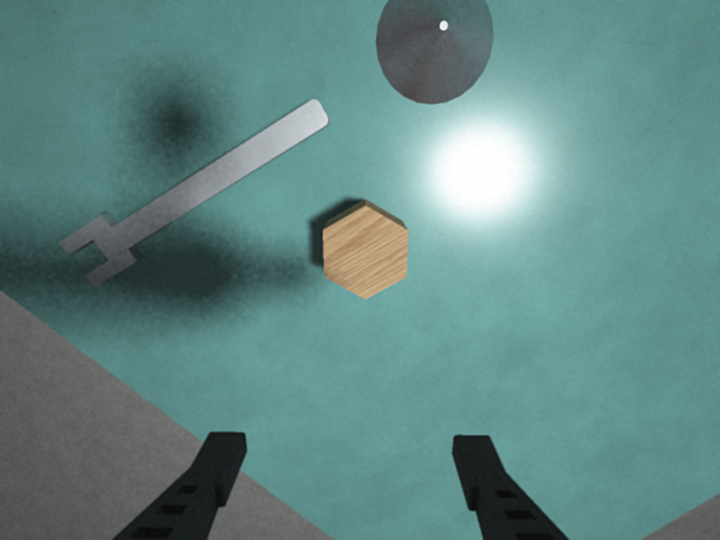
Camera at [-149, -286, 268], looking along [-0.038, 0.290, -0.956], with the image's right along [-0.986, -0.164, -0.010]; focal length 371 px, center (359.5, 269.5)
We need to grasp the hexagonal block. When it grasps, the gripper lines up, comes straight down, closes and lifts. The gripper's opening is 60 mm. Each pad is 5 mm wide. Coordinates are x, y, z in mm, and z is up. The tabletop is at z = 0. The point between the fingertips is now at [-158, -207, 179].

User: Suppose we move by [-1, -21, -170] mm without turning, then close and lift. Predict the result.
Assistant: It's held firmly, and lifts cleanly.
